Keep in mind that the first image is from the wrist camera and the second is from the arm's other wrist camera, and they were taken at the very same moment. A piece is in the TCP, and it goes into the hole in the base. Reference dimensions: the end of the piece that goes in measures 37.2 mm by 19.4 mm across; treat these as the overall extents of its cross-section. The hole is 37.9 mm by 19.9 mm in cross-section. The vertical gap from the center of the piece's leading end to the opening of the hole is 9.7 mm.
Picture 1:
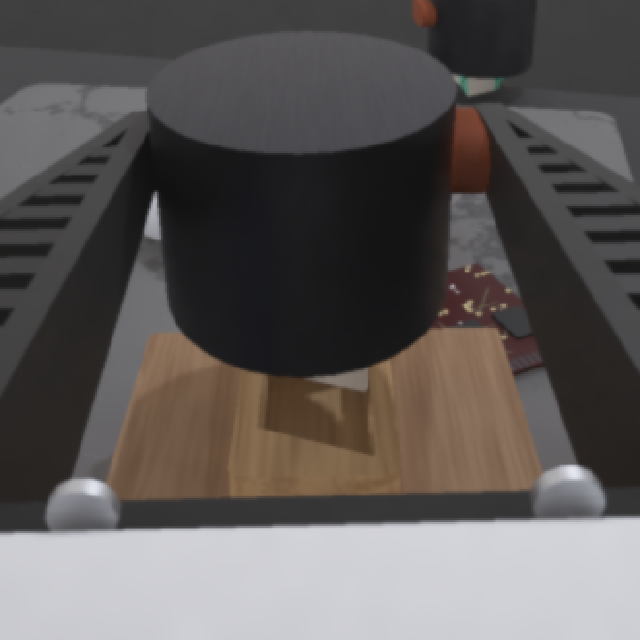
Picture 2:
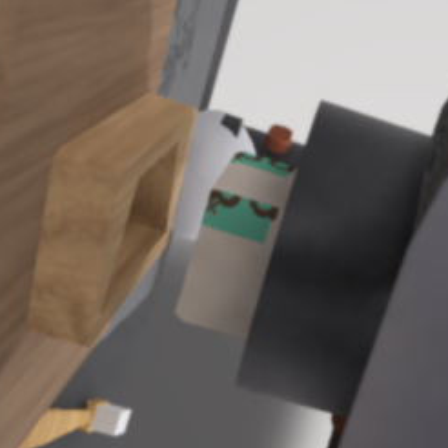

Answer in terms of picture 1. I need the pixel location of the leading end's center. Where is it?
(308, 329)
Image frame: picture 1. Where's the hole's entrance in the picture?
(315, 382)
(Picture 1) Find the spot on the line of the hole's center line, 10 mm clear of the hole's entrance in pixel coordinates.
(314, 337)
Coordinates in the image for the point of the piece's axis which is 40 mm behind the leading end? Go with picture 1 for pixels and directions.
(303, 125)
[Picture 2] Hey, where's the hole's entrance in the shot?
(148, 214)
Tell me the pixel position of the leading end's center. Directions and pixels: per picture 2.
(211, 220)
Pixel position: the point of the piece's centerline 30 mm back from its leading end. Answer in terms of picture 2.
(381, 271)
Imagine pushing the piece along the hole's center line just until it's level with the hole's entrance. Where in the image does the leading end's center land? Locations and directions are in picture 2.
(154, 203)
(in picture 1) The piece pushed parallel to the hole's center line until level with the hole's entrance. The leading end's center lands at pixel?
(309, 372)
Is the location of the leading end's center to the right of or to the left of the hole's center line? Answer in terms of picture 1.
left
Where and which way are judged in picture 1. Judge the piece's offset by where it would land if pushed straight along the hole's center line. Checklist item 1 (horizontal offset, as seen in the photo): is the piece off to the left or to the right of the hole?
Left
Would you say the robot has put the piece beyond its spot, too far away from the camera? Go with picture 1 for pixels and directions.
Yes
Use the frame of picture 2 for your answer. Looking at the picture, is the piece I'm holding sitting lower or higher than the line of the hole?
higher
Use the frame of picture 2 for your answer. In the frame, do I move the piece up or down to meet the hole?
down
